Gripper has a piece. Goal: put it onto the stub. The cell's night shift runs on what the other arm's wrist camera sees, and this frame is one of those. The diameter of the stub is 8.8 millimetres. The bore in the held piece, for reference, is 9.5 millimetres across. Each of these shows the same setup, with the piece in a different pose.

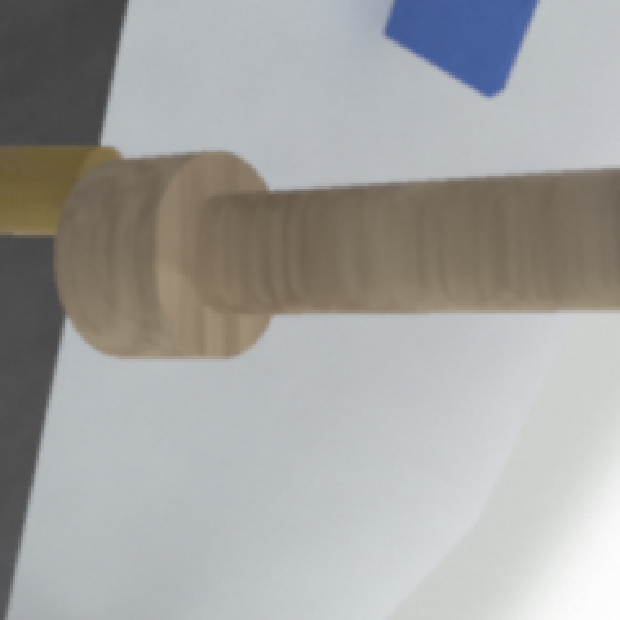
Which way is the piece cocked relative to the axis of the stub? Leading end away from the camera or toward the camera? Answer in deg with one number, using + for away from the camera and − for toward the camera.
6

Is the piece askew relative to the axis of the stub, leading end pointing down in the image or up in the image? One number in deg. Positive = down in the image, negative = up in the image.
4

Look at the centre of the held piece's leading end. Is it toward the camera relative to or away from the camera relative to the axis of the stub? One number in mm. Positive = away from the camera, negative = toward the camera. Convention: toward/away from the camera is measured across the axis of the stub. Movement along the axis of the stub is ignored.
-0.5

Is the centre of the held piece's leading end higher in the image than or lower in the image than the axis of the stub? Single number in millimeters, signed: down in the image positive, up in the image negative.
6.3
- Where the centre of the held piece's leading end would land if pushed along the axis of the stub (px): [114, 257]

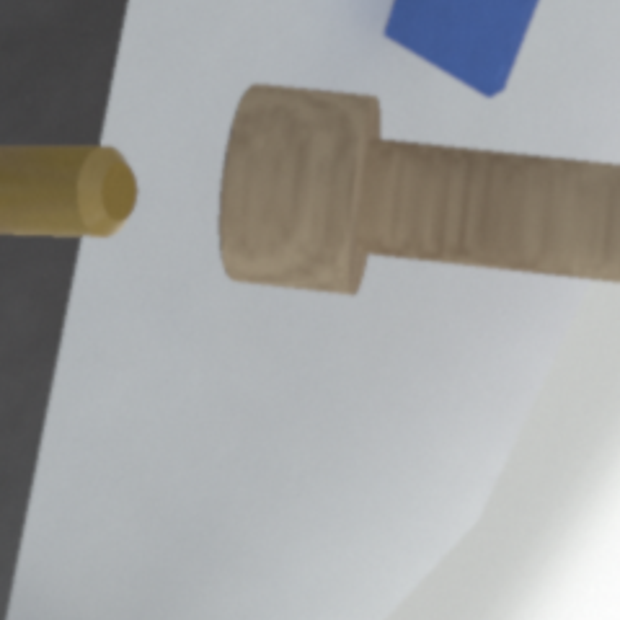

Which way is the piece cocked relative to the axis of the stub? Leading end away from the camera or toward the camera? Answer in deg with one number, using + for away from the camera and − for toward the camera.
-19

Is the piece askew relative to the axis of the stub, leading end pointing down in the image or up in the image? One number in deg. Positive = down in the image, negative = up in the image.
-5

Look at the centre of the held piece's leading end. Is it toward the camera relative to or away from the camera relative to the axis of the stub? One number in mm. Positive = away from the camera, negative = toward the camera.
3.4

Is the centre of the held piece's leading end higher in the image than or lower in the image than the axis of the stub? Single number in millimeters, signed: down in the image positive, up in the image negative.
-1.1
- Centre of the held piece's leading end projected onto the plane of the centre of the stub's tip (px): [141, 180]

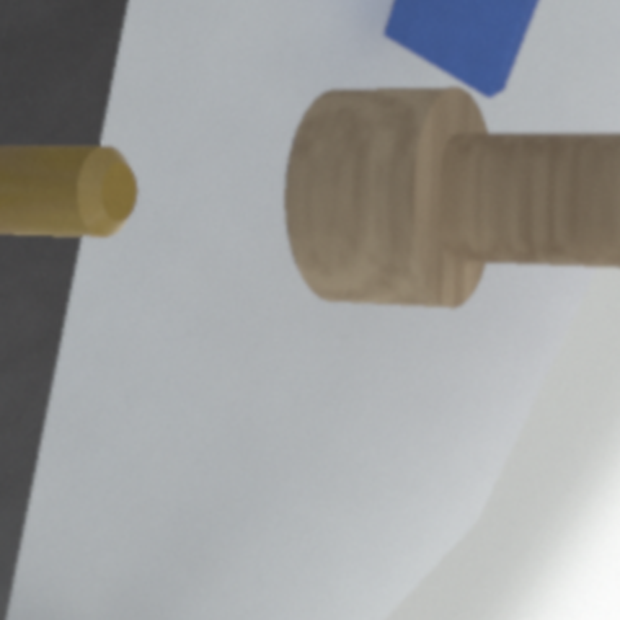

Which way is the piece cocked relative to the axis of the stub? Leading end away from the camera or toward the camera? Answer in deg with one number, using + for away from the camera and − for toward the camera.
0

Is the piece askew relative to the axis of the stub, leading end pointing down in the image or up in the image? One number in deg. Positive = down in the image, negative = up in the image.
0

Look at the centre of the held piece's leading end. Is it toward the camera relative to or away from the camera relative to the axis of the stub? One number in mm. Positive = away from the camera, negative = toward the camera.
0.0

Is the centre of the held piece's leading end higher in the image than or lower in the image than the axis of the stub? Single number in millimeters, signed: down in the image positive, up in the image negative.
0.0
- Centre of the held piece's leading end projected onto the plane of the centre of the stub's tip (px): [119, 191]

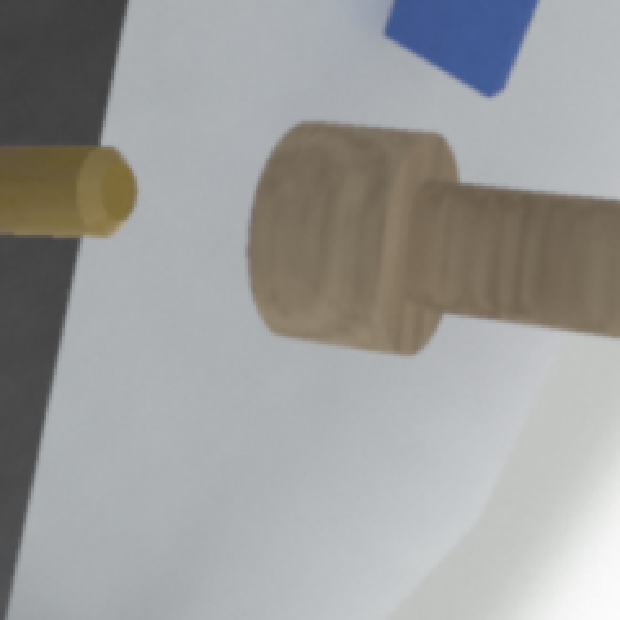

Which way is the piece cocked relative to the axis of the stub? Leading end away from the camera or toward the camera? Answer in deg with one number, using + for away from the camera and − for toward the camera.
-3

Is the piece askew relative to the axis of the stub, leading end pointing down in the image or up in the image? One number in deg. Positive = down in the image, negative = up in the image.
-5

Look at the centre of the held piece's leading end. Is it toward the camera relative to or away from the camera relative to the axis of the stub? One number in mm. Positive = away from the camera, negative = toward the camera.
-3.4

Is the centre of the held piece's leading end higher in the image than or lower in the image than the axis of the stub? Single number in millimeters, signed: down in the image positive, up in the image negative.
3.0
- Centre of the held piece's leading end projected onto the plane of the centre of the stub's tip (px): [96, 222]

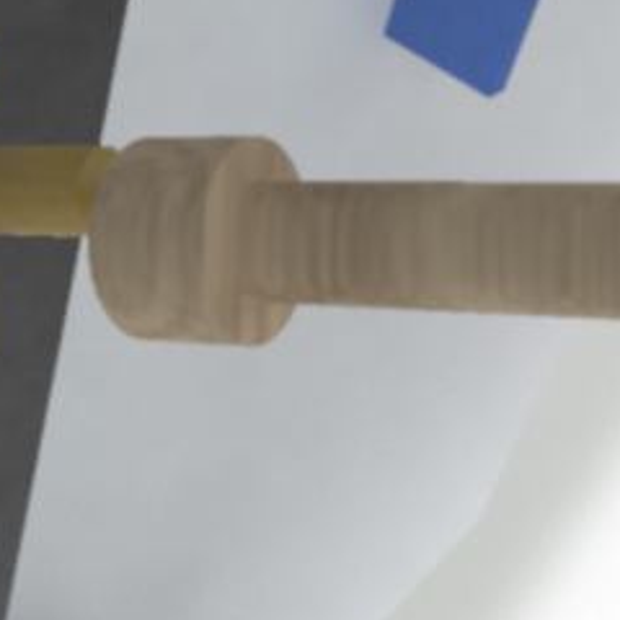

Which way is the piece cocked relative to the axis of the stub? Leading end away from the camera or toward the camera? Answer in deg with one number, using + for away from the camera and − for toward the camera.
0

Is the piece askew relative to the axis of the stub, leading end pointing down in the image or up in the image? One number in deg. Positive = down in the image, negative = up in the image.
0

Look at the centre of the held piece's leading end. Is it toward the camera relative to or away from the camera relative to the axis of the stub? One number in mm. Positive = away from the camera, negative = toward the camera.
-1.6

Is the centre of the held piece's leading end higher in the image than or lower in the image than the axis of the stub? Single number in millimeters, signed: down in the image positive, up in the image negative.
4.3
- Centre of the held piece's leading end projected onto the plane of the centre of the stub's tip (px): [108, 236]

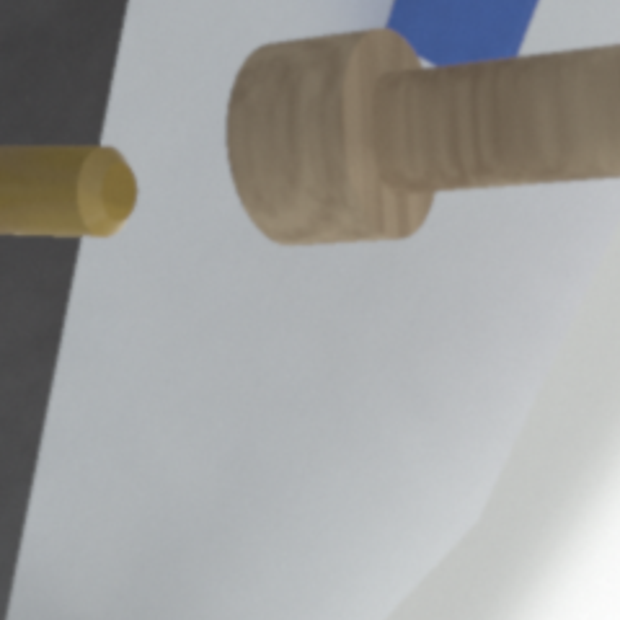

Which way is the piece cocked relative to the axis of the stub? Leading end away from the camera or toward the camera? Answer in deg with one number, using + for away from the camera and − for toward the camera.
3

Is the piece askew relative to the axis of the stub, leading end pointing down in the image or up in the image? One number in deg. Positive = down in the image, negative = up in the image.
5

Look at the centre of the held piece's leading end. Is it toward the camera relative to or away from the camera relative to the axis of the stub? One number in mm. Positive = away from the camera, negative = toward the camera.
2.9

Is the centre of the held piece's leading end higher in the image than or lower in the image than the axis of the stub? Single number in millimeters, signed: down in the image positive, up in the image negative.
-4.6
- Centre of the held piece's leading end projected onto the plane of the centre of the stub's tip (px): [138, 144]

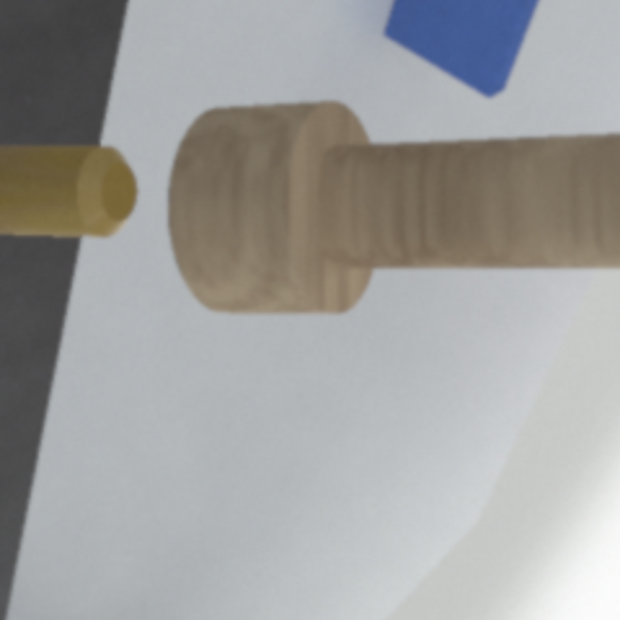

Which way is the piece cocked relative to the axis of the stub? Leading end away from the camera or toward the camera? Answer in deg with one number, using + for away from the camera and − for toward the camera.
-1

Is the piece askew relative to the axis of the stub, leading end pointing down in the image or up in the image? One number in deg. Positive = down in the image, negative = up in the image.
2

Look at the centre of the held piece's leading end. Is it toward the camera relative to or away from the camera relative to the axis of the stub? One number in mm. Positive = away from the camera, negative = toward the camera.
-0.6

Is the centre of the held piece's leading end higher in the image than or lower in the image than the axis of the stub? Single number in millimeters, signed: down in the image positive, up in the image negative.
1.5
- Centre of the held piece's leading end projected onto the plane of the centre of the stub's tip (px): [115, 207]

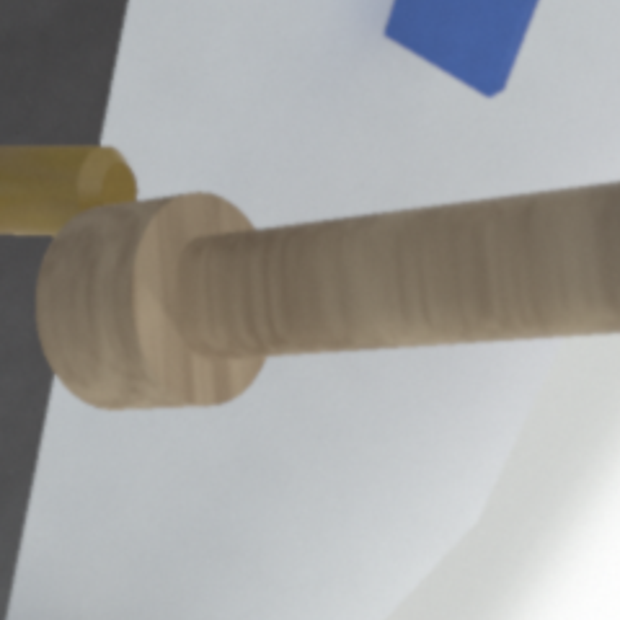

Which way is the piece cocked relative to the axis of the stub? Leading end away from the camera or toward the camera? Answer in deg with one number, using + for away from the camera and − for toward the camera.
9

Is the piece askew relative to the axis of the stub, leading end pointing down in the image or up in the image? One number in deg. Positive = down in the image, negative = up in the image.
7

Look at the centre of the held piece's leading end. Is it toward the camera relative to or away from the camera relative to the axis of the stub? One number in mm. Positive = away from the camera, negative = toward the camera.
-2.8

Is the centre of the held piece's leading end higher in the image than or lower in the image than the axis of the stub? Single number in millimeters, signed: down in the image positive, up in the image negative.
10.9
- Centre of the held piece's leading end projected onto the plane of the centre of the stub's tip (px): [95, 306]
